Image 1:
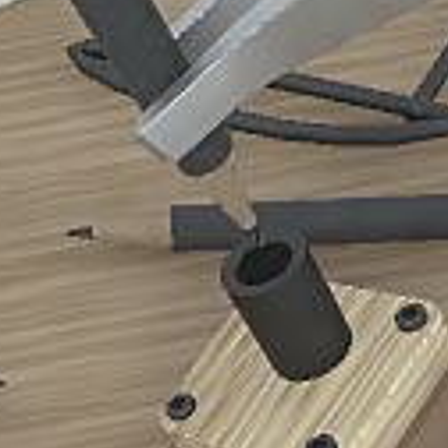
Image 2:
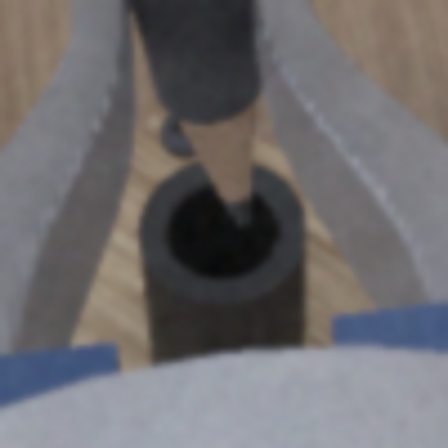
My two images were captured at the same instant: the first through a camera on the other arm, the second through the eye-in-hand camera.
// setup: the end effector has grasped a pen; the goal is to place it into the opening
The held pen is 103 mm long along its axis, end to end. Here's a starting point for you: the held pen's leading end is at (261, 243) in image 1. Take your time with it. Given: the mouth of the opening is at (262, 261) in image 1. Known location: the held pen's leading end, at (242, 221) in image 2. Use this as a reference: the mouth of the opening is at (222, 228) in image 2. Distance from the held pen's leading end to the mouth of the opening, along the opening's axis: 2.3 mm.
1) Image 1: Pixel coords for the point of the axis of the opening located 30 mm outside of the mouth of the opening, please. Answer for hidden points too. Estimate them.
(189, 132)
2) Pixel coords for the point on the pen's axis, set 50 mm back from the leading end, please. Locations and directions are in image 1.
(128, 27)
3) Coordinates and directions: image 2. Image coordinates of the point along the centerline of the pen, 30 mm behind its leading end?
(199, 34)
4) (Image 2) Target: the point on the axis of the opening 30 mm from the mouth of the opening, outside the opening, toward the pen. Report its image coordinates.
(214, 42)
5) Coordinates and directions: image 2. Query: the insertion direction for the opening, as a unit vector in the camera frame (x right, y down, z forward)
[0.01, 0.70, 0.71]
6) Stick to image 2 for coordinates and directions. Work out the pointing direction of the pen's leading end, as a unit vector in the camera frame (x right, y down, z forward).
[0.12, 0.69, 0.71]
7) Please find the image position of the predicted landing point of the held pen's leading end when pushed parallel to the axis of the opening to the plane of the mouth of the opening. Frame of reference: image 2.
(243, 234)
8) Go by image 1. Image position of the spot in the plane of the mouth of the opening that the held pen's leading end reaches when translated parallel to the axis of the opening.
(266, 253)
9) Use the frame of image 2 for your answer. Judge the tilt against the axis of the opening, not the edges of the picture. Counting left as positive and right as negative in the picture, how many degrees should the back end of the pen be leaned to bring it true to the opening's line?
-6°
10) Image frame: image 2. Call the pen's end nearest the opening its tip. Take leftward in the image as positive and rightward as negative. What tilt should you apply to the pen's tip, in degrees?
6°
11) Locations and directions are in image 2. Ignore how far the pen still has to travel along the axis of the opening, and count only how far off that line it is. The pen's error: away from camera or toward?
Toward the camera.
